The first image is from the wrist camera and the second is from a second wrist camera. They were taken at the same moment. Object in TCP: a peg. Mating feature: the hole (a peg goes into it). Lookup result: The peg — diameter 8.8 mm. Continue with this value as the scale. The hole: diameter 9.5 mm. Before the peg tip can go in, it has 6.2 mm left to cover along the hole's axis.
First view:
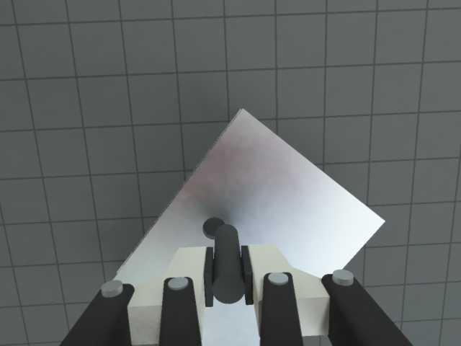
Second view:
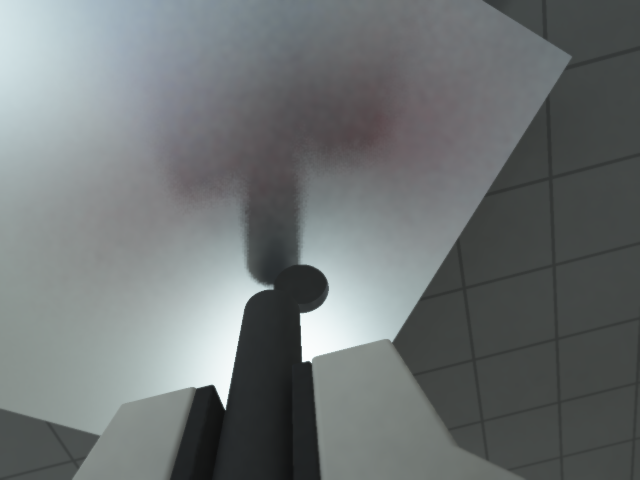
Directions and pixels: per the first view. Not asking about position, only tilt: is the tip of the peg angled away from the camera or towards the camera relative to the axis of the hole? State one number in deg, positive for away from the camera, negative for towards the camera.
0
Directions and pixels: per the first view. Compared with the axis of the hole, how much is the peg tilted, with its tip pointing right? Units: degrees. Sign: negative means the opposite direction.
0
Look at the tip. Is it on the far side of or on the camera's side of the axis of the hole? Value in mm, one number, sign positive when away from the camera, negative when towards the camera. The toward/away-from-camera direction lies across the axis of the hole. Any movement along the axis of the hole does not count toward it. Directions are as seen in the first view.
0.1
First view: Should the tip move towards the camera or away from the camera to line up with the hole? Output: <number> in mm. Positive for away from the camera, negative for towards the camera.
-0.1
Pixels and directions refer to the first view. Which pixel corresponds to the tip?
(226, 235)
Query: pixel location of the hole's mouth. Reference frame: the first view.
(214, 228)
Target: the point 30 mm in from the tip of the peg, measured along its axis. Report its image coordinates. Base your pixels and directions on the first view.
(228, 277)
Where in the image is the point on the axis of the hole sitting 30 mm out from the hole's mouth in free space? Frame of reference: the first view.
(211, 266)
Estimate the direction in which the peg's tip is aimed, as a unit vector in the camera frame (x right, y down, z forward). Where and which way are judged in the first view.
[-0.03, -0.20, 0.98]
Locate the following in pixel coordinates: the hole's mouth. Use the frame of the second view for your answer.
(301, 289)
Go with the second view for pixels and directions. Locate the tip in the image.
(272, 314)
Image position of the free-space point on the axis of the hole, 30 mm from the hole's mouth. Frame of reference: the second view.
(309, 428)
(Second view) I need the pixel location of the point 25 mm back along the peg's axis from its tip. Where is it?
(263, 446)
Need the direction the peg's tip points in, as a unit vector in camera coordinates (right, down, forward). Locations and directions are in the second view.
[-0.07, -0.37, 0.93]
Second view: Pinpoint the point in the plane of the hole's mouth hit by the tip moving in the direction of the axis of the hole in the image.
(273, 294)
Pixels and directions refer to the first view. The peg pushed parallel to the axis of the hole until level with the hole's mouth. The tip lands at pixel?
(226, 228)
